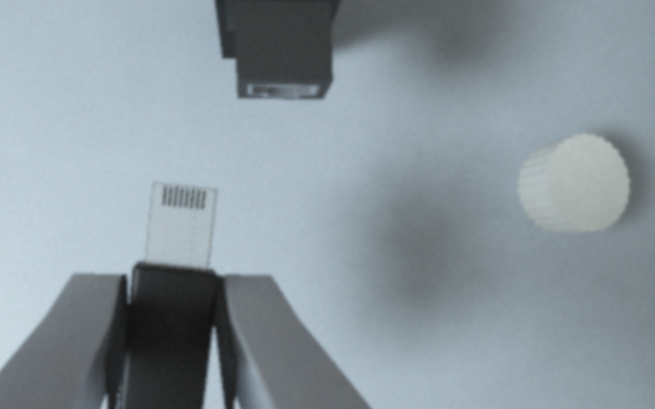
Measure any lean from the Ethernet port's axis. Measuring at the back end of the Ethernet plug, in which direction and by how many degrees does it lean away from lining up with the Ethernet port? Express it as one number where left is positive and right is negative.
+6°
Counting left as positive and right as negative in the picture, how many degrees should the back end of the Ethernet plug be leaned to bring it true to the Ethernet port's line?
-6°
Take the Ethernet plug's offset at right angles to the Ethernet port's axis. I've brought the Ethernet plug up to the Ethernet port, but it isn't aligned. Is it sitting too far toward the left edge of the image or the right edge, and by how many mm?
The left edge, 19 mm
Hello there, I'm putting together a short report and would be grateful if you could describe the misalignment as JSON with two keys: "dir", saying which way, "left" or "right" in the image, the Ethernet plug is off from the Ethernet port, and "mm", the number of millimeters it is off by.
{"dir": "left", "mm": 19}
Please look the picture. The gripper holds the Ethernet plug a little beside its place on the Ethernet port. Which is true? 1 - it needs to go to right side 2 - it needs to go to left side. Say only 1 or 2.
1
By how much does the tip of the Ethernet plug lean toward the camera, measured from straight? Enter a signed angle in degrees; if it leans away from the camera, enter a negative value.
3°
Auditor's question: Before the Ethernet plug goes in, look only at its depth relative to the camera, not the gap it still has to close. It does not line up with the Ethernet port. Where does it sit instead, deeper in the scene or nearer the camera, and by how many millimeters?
Nearer the camera, 11 mm
